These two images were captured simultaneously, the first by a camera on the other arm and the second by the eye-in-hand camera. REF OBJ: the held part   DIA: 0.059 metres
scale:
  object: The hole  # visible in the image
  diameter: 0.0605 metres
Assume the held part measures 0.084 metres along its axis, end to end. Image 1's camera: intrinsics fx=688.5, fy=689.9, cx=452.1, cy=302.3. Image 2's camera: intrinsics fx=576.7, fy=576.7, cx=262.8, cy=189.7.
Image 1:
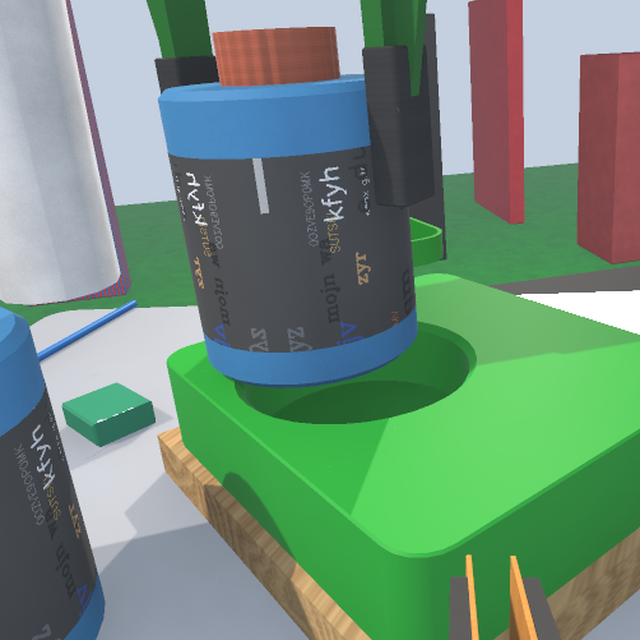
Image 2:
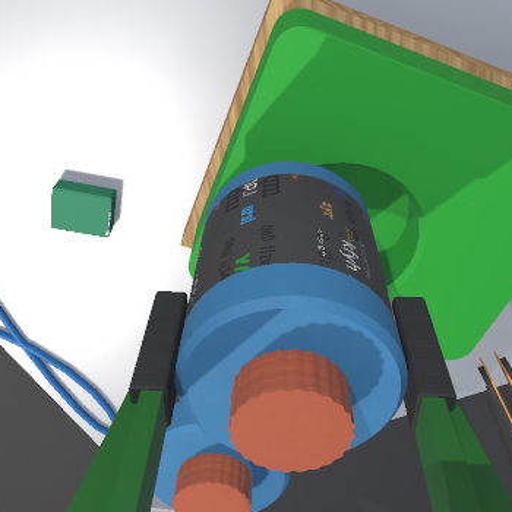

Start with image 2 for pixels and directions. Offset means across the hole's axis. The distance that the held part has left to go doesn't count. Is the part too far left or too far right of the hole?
left

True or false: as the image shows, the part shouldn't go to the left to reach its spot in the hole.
True

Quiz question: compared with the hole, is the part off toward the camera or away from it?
Toward it

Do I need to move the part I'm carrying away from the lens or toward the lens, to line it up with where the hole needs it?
I need to move it away from the lens.

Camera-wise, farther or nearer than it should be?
Nearer
